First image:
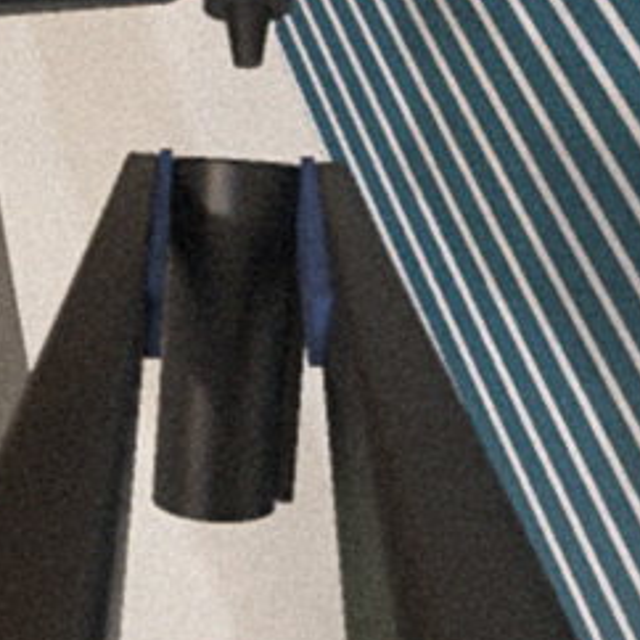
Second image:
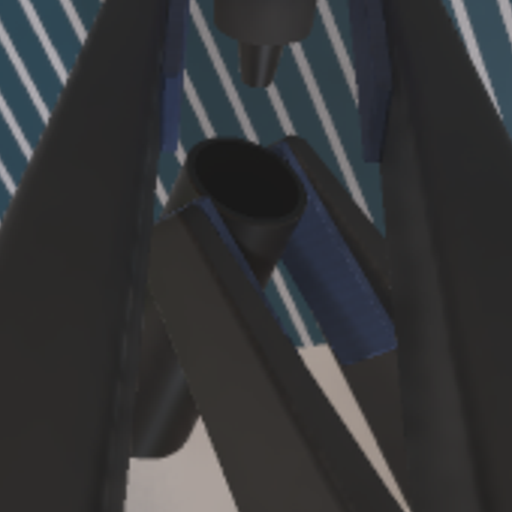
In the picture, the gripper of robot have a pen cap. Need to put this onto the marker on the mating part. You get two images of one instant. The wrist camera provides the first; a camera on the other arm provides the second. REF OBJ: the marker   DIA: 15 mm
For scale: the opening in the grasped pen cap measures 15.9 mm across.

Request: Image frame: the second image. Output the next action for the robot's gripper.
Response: Swing the pen cap's rear end 16 degrees right and 5 degrees towards the camera, pivoting on its leading end. Move the pen cap 2 mm away from the camera. Then slide it straight on.
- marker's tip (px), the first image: (247, 64)
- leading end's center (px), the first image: (237, 159)
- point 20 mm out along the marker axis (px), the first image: (248, 196)
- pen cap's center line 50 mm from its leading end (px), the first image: (213, 498)
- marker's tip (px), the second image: (257, 79)
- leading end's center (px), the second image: (247, 178)
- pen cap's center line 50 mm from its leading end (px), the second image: (139, 408)
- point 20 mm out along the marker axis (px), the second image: (244, 201)
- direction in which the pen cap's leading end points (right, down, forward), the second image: [0.34, -0.81, -0.47]
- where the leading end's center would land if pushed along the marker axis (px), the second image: (256, 86)
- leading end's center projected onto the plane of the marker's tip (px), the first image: (236, 62)
